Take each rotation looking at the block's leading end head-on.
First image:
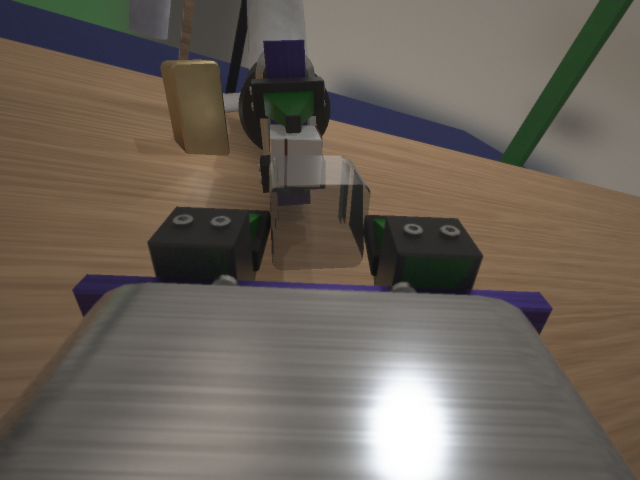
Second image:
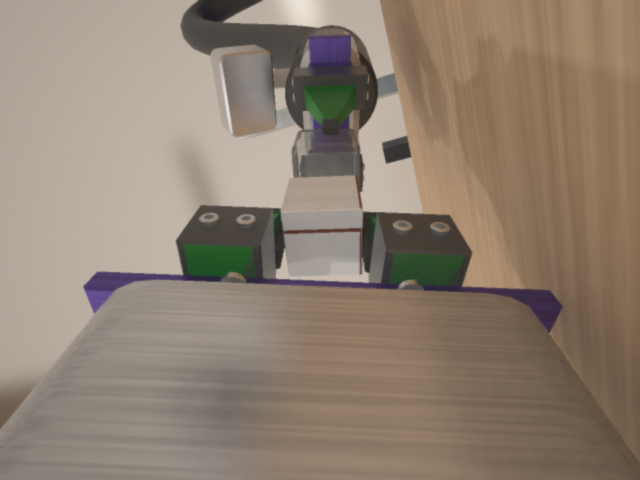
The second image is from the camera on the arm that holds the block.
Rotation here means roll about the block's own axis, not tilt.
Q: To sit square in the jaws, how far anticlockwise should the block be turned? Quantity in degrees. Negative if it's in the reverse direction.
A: +5
